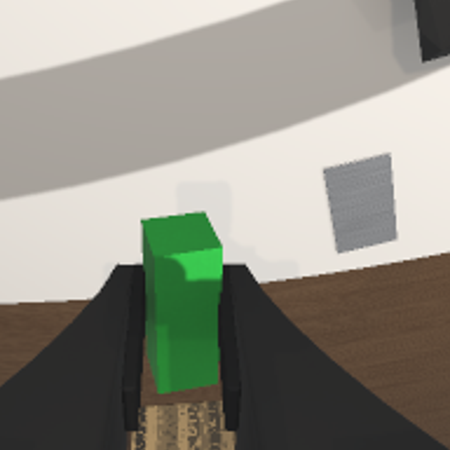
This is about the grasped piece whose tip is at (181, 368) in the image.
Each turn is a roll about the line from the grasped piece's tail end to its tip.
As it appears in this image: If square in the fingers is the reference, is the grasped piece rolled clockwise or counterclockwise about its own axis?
Counterclockwise
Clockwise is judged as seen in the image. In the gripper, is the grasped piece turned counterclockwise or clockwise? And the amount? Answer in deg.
13 deg counterclockwise
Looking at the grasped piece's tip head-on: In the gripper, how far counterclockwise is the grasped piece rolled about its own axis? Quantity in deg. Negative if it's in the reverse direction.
-13
